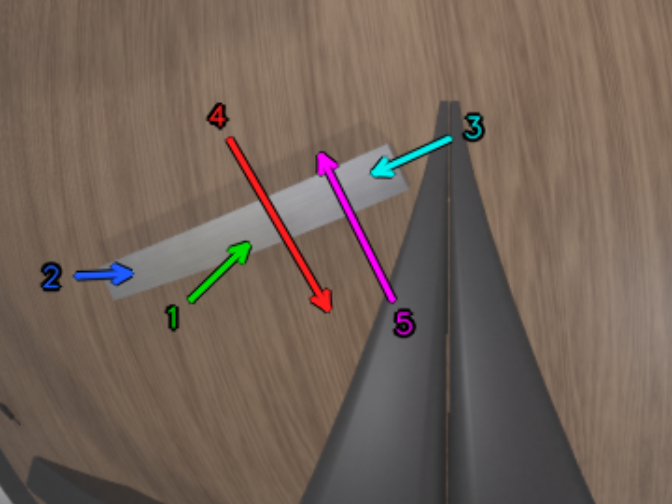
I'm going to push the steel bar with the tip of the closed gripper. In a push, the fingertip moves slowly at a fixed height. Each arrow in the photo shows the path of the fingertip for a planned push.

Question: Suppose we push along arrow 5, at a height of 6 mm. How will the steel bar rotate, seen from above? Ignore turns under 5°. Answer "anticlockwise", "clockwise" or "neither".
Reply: anticlockwise
